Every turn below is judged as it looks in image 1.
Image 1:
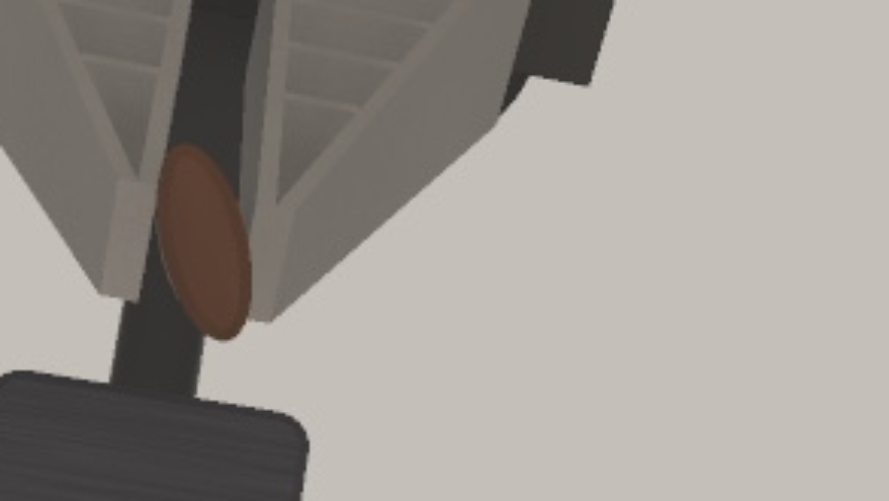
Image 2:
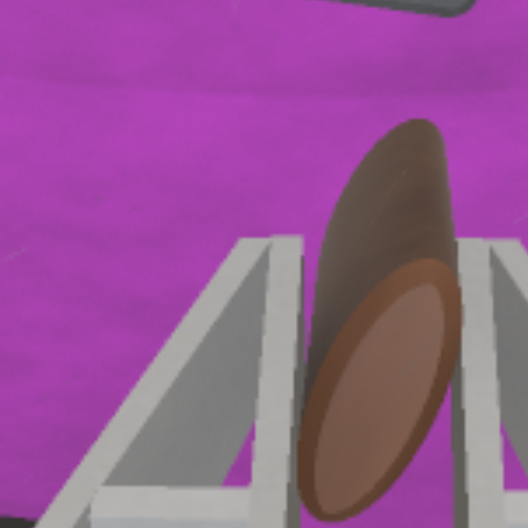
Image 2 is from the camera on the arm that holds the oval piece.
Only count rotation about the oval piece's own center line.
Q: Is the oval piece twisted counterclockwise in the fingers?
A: Yes

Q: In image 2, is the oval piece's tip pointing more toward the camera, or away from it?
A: Away
